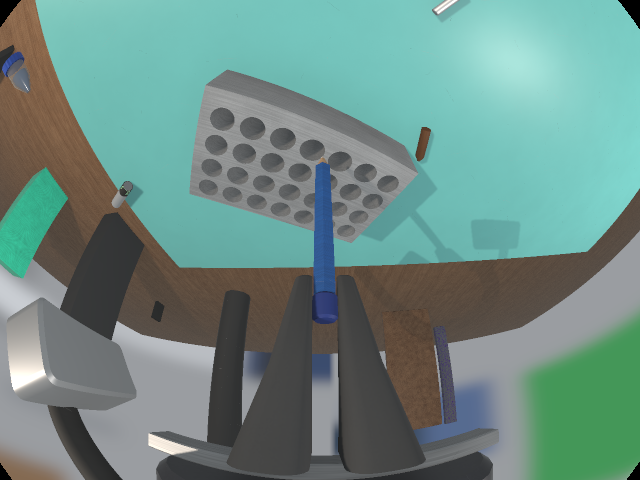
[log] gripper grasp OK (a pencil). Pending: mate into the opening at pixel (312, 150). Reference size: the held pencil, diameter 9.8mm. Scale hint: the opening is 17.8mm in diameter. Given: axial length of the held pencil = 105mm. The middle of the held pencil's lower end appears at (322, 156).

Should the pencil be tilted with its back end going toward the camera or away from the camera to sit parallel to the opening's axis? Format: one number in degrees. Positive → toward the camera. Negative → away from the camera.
0.1
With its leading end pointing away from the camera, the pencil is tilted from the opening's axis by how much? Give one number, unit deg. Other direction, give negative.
-0.1
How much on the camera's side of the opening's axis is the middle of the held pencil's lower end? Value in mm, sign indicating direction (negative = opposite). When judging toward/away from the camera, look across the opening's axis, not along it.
3.3
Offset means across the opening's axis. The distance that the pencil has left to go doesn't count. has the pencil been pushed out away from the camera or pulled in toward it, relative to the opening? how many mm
pulled in toward the camera, 3.3 mm
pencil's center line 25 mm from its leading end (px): (323, 180)
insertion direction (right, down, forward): [0.01, -0.81, 0.59]
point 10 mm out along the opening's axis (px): (311, 158)
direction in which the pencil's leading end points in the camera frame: [0.00, -0.81, 0.59]
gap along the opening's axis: 13.3 mm
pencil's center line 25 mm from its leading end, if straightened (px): (322, 180)
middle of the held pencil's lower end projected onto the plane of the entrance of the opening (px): (322, 146)
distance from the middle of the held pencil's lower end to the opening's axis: 7.8 mm
